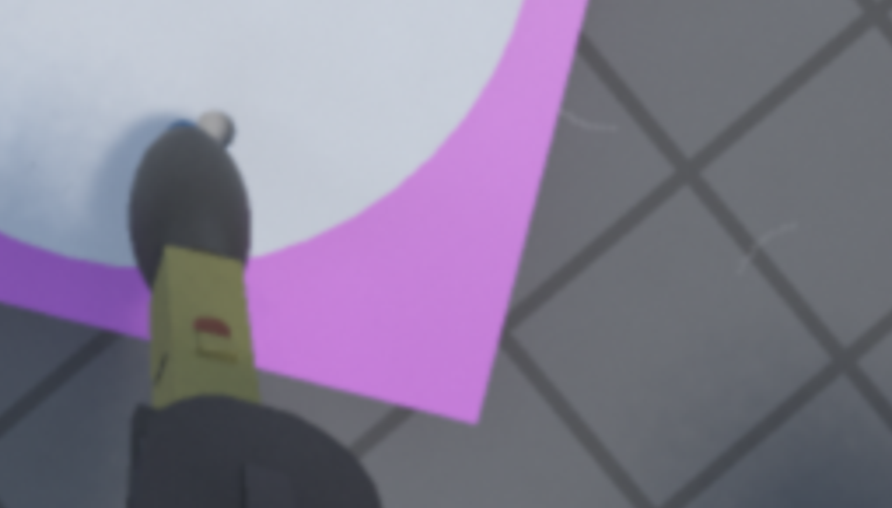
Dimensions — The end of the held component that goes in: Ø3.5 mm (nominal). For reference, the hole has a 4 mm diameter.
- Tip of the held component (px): [183, 135]
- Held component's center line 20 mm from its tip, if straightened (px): [184, 174]
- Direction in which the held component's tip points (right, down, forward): [-0.06, -0.32, 0.95]
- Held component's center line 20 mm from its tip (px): [192, 248]
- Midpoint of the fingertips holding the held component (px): [223, 500]
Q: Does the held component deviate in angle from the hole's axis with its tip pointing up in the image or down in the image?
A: Up
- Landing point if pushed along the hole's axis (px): [182, 132]
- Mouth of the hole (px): [214, 132]
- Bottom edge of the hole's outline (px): [214, 153]
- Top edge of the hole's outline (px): [214, 110]
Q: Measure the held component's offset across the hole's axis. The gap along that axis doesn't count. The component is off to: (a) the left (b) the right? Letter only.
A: a
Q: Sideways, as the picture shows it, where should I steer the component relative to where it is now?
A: Further right
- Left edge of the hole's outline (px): [193, 132]
